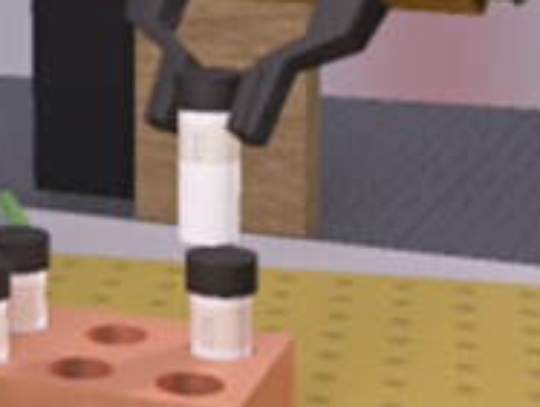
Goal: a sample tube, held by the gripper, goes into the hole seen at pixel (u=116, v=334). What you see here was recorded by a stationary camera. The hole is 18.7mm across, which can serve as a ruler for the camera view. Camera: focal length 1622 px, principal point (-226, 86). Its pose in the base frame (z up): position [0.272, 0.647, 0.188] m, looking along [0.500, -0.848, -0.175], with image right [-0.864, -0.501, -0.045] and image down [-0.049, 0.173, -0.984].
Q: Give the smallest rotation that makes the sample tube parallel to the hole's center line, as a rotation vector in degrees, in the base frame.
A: [0, 0, 0]
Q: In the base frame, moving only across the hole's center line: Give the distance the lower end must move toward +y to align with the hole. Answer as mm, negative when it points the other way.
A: 13.3
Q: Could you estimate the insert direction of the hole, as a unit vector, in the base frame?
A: [0.00, 0.00, -1.00]
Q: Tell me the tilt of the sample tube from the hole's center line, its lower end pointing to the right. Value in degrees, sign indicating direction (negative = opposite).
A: 0
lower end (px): (208, 240)
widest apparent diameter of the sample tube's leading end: 53 px
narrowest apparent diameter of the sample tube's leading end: 14 px
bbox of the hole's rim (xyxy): [84, 324, 148, 345]
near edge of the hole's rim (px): (115, 345)
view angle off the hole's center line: 71 degrees
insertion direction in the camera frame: [0.05, 0.98, 0.17]
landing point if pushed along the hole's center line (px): (208, 331)
